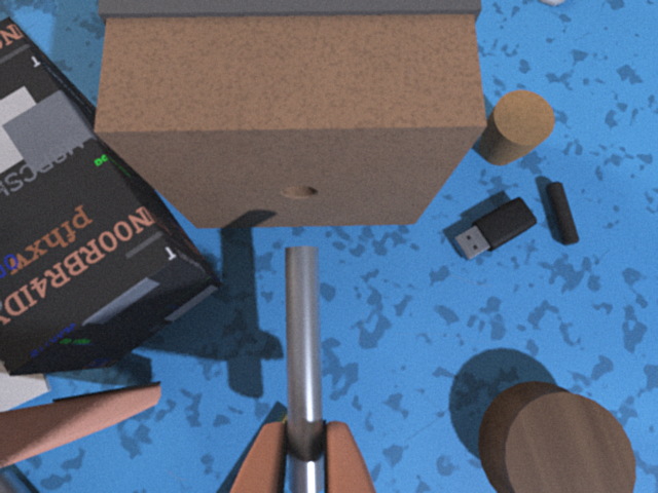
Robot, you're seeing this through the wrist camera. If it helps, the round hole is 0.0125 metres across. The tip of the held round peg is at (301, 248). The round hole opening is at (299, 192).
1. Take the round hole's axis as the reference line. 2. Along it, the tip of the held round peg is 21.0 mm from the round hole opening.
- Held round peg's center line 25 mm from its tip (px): (303, 318)
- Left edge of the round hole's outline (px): (282, 192)
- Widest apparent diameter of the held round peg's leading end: 34 px
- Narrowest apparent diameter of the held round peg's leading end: 4 px
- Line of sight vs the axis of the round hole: 69.8°
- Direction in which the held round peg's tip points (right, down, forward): [-0.03, -0.99, 0.11]
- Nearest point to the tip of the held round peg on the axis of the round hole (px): (299, 248)
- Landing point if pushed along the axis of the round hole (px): (301, 192)
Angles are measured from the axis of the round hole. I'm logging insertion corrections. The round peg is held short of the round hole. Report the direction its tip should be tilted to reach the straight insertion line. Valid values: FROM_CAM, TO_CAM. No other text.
FROM_CAM
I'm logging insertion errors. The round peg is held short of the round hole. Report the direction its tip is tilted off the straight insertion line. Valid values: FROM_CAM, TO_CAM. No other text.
TO_CAM
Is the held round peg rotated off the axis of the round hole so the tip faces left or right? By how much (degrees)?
Left, 0.7°
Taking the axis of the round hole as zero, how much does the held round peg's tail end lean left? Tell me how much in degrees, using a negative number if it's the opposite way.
-0.7
